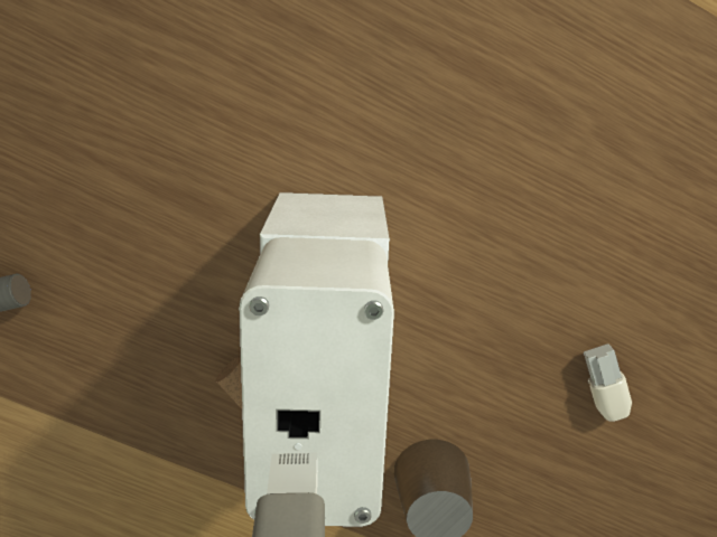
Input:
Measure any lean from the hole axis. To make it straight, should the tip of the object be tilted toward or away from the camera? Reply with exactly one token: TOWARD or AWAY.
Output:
AWAY

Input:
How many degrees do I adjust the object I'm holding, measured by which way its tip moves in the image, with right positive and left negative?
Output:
3°

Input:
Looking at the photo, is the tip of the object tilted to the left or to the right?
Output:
To the left.

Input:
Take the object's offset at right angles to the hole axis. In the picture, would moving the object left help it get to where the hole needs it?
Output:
Yes

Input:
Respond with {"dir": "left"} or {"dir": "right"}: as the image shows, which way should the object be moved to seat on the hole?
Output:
{"dir": "left"}

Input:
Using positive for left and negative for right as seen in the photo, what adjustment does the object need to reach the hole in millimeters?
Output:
+0.7 mm
